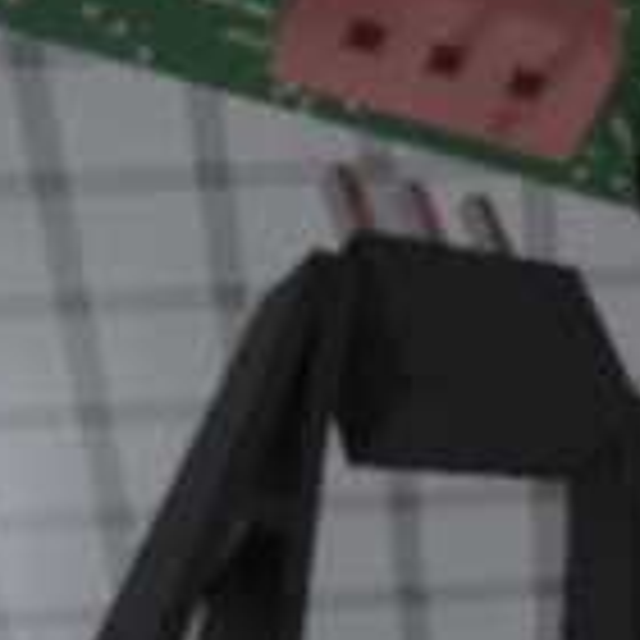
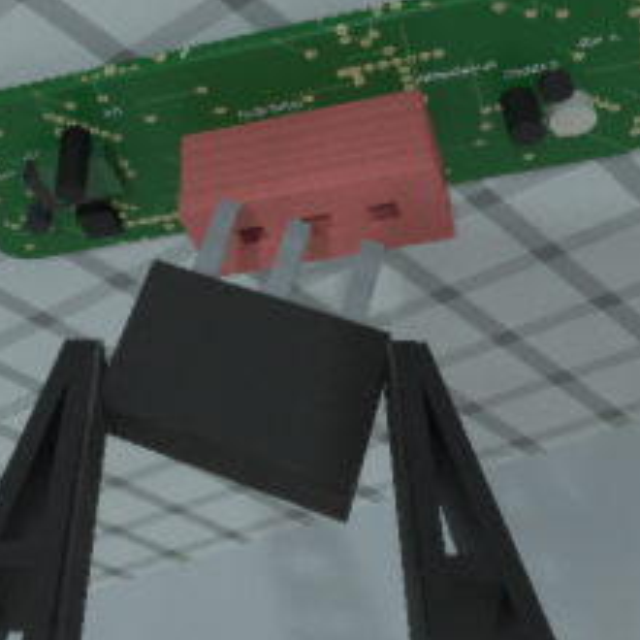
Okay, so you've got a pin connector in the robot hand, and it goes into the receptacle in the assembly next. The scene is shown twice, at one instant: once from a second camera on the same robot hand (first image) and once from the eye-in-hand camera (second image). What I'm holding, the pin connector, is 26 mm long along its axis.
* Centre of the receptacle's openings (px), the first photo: [446, 63]
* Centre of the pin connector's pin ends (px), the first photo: [406, 188]
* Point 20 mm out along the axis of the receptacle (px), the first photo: [440, 219]
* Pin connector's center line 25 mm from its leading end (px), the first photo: [500, 426]
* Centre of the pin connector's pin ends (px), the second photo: [300, 226]
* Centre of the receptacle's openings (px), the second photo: [318, 226]
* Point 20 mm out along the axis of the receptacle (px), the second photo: [333, 386]
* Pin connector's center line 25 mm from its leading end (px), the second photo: [223, 448]
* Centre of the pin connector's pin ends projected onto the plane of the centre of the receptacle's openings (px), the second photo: [296, 178]
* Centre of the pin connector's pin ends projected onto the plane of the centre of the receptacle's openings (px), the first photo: [410, 141]
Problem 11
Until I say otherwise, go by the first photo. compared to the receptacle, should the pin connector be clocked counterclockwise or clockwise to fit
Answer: counterclockwise
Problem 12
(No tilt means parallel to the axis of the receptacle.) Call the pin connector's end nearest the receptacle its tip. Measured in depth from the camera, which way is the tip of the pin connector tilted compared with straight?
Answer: Toward the camera
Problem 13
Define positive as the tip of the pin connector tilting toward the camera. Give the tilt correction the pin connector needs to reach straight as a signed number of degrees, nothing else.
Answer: -7
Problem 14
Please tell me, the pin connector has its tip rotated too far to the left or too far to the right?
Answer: Too far to the left.
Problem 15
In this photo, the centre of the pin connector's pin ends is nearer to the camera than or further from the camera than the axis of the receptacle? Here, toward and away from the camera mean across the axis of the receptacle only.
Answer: Further
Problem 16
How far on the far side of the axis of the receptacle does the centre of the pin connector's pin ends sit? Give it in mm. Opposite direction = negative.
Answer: 9.4
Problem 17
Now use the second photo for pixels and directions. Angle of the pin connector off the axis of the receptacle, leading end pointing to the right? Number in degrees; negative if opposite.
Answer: 21
